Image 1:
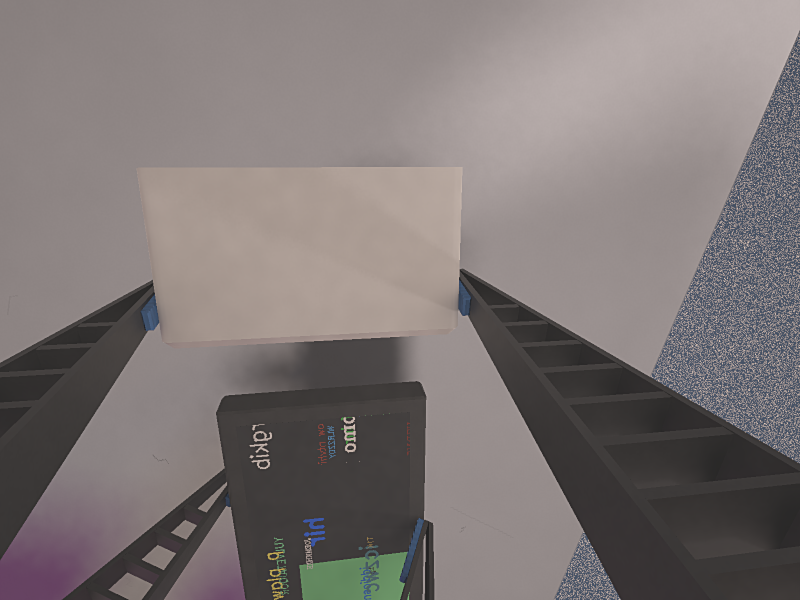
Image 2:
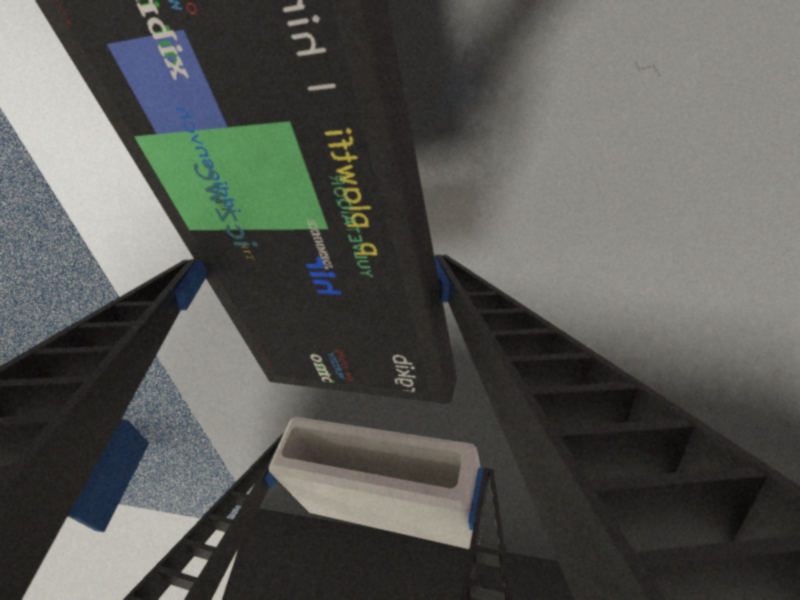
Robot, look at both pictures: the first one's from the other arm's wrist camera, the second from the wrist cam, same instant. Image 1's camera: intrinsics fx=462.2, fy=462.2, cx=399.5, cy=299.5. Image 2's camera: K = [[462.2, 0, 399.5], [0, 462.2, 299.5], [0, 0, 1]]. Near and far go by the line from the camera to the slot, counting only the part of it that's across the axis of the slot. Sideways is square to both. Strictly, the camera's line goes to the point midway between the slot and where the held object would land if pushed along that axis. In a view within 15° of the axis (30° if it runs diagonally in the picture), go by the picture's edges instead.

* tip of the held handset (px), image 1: [324, 395]
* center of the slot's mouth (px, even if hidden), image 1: [318, 329]
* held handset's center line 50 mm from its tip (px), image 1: [332, 519]
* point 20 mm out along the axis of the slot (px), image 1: [322, 395]
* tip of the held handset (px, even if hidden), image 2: [358, 379]
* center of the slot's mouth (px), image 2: [367, 454]
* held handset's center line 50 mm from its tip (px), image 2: [309, 259]
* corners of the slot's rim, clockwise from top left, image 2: [292, 425], [463, 453], [456, 489], [279, 456]
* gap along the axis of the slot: 26.7 mm
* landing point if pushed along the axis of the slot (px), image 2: [378, 420]
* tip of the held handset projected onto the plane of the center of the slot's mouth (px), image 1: [320, 314]
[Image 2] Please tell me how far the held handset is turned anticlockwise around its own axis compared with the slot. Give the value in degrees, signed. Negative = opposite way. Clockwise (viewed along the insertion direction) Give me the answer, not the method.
0
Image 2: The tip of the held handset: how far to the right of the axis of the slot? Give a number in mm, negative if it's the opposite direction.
9.1
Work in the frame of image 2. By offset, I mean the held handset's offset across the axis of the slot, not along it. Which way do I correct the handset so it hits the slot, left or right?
left
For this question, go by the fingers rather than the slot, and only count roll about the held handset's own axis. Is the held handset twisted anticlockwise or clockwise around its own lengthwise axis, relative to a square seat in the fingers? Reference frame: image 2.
clockwise
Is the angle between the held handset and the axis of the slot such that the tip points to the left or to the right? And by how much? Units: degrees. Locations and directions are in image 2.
left, 3 deg
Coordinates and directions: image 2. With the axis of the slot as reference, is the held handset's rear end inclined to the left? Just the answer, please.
no
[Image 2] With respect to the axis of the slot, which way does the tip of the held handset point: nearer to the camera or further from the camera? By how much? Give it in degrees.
nearer, 4 deg
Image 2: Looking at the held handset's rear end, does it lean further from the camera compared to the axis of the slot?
yes
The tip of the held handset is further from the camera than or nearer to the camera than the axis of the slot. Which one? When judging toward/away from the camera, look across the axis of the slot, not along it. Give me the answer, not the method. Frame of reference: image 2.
further
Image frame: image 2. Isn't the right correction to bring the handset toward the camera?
Yes
